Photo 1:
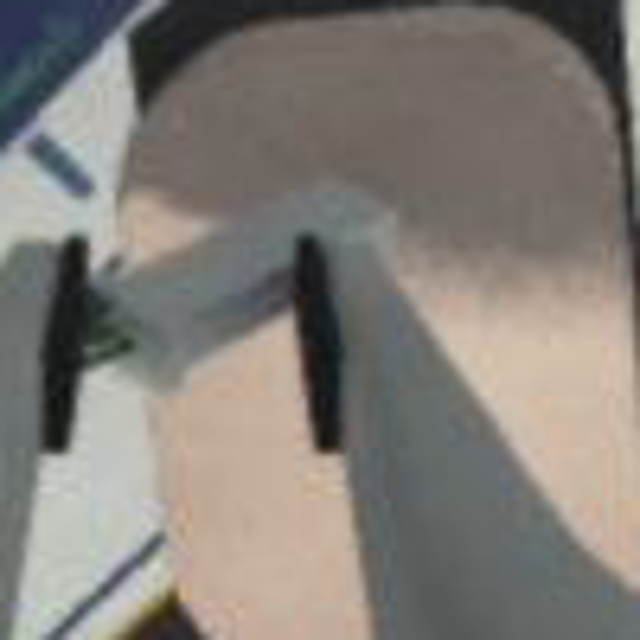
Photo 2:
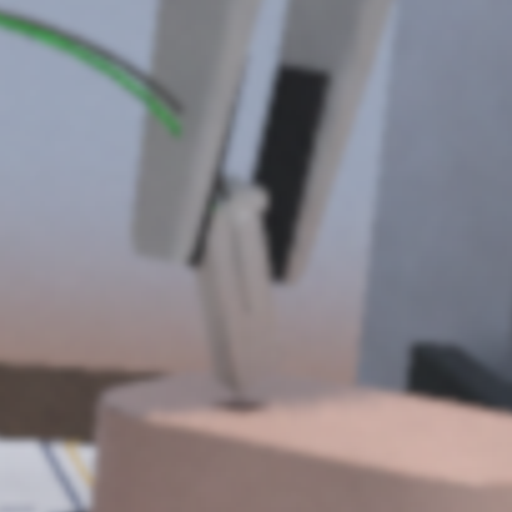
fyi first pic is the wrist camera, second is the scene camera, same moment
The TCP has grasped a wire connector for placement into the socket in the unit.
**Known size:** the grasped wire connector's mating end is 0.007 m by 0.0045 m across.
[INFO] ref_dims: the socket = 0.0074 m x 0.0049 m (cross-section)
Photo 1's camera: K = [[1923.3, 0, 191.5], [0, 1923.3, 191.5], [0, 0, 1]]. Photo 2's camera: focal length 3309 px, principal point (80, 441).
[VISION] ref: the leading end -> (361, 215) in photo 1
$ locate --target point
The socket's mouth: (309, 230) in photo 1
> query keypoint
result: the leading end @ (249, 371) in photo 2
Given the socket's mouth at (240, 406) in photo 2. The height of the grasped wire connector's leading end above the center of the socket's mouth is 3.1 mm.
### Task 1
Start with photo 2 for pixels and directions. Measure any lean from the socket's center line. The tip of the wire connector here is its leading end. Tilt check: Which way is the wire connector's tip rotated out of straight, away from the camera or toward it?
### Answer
The tip is rotated 34° away from the camera.

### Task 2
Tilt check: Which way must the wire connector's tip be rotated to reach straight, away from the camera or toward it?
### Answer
The tip must be rotated 34° toward the camera.

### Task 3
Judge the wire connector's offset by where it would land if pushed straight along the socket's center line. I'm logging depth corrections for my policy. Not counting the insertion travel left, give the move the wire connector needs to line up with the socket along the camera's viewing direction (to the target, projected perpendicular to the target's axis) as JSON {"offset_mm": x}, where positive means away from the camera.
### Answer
{"offset_mm": -5}

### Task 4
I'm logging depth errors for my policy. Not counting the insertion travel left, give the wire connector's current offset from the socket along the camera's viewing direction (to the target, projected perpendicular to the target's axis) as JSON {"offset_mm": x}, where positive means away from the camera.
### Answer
{"offset_mm": 5}

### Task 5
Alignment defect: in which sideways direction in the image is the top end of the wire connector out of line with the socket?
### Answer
Left

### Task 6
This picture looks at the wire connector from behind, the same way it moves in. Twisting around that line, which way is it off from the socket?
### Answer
Clockwise.

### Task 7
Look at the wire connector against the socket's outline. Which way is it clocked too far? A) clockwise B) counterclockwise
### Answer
A

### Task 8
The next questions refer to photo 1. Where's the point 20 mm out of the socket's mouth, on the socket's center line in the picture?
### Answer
(275, 308)

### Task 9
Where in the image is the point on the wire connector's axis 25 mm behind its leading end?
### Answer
(123, 337)

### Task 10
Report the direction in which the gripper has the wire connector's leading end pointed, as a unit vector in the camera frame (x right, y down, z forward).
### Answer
[0.70, -0.32, 0.64]

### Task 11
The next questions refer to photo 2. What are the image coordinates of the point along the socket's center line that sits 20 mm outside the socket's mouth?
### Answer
(258, 227)

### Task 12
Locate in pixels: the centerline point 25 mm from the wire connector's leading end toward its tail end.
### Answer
(219, 203)

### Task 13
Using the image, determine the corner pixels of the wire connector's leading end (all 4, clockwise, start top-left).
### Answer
(213, 379), (258, 346), (285, 364), (240, 397)

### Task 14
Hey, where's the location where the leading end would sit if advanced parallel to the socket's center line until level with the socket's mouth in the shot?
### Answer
(246, 398)

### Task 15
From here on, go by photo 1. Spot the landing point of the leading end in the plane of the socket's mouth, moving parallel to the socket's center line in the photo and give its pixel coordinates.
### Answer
(364, 204)
